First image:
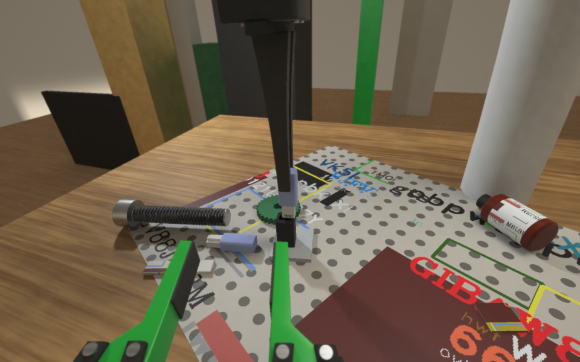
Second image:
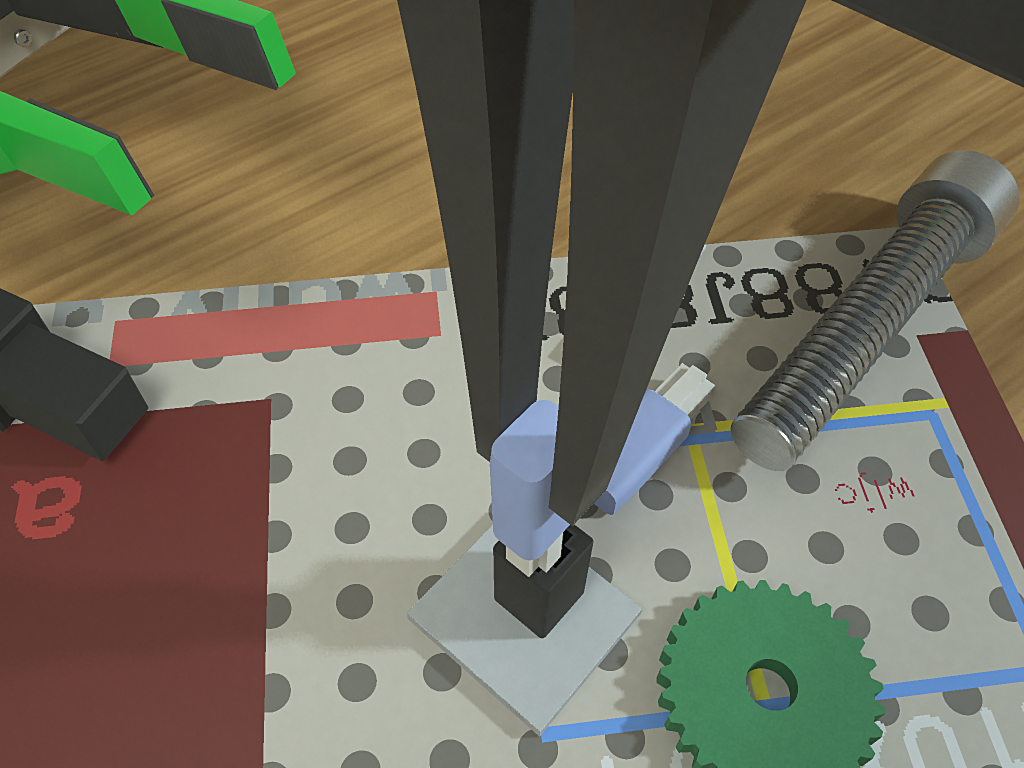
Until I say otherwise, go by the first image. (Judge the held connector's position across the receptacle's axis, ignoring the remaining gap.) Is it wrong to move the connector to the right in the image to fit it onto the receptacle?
Yes
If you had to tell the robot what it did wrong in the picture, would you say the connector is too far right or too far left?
I'd say it's too far right.
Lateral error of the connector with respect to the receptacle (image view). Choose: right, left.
Right
